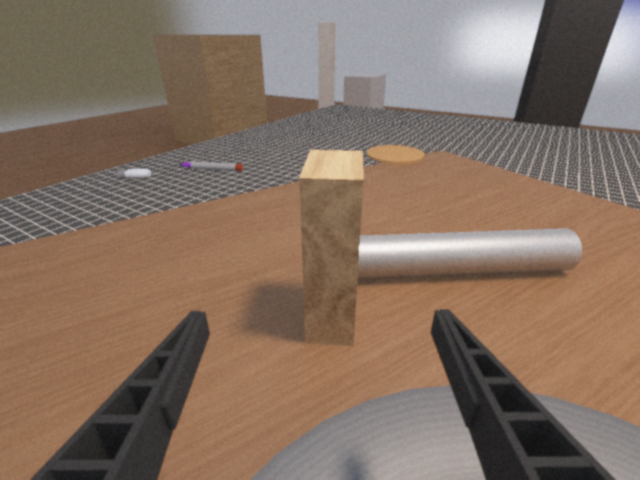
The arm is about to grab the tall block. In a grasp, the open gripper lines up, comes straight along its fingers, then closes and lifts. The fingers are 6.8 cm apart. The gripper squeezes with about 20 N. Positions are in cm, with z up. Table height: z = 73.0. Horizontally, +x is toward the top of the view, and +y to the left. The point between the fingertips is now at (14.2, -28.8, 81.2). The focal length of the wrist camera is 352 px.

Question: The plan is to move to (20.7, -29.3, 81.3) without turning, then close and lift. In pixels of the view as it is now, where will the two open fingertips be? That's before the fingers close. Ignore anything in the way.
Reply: (255, 223) and (402, 222)

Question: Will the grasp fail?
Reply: Yes.
